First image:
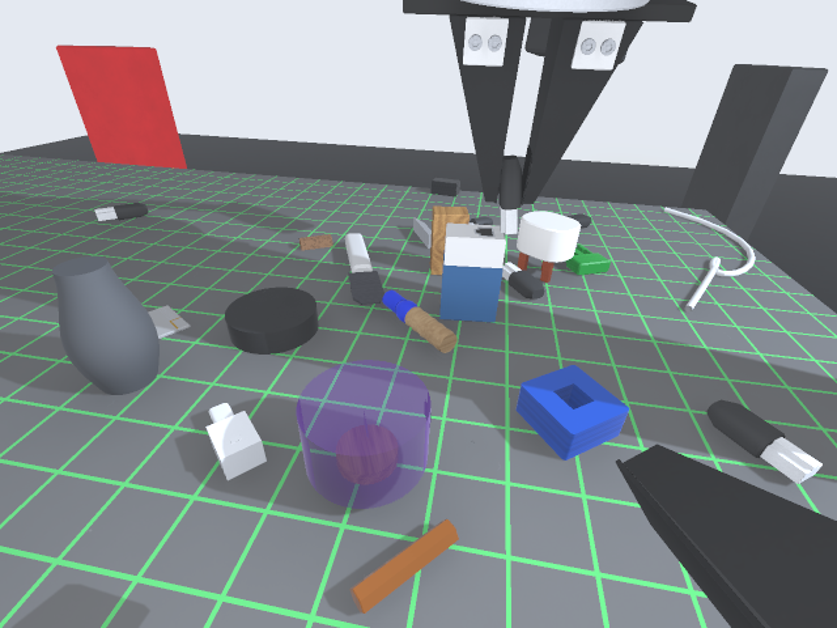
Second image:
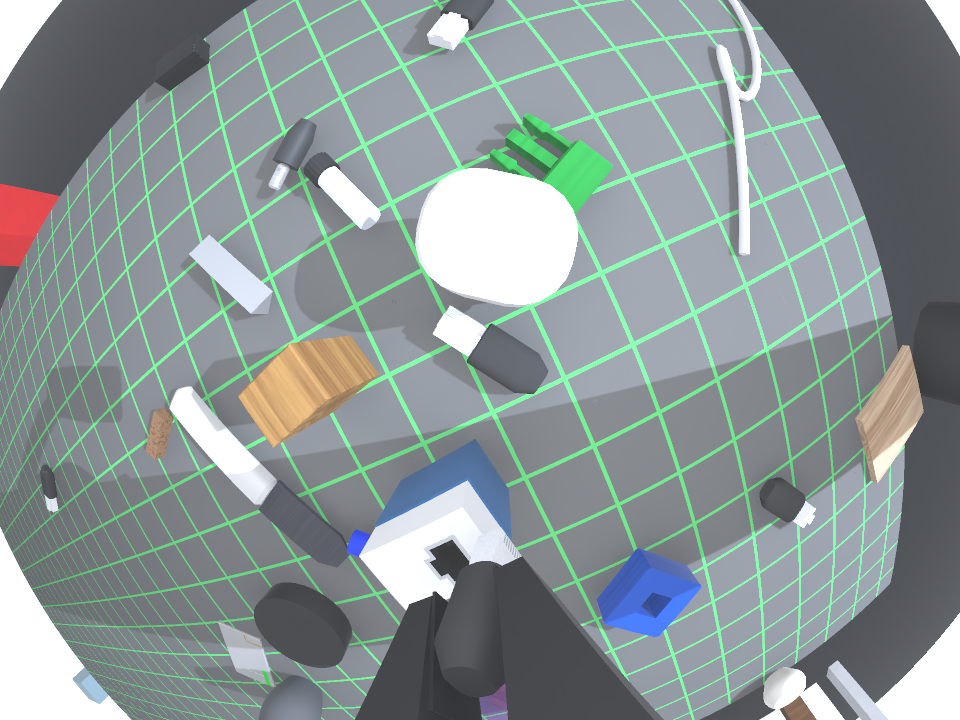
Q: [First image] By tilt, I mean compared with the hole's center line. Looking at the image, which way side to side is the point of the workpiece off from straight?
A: Right

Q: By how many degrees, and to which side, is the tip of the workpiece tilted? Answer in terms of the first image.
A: 8° to the right

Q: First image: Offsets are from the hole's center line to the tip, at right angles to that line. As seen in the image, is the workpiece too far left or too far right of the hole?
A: Too far right
